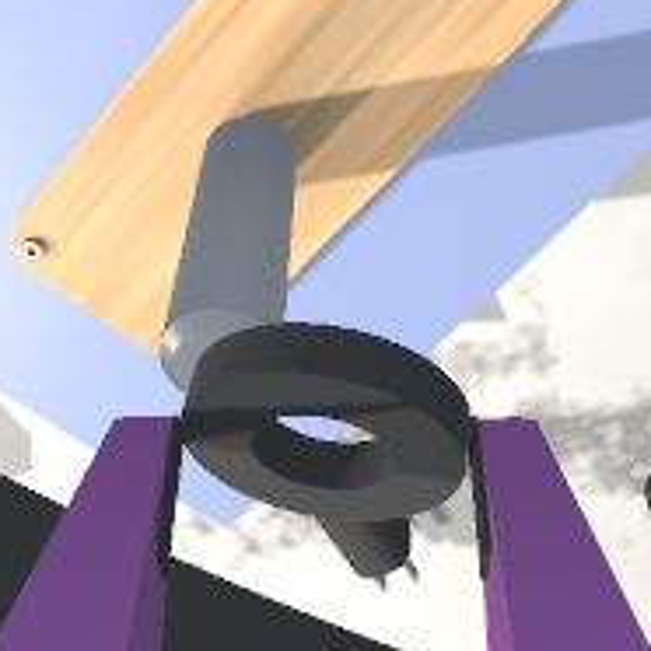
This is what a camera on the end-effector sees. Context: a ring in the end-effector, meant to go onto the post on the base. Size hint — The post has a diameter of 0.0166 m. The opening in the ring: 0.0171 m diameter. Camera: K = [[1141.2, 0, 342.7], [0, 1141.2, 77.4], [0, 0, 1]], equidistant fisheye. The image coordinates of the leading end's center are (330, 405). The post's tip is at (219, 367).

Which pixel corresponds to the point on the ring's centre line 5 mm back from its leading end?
(323, 440)
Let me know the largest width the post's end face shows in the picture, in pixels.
94
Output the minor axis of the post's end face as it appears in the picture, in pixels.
72
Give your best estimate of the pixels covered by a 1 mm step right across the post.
7.6
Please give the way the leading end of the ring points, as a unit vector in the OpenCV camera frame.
[0.16, -0.65, 0.74]
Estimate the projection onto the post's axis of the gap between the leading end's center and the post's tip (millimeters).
12.9
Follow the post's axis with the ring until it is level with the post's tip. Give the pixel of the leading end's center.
(331, 341)
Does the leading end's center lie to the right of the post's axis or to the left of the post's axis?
right
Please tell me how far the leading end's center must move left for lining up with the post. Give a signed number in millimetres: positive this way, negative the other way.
14.4
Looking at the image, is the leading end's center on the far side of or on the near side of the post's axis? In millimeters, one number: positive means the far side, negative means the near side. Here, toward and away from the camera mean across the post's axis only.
-6.0
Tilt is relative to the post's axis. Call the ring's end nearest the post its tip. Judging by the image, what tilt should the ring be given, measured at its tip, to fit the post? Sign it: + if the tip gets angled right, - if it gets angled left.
-8°
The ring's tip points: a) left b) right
b
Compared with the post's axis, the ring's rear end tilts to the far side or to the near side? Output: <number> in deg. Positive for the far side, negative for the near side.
18
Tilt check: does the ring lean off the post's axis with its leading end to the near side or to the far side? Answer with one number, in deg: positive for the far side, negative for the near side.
-18
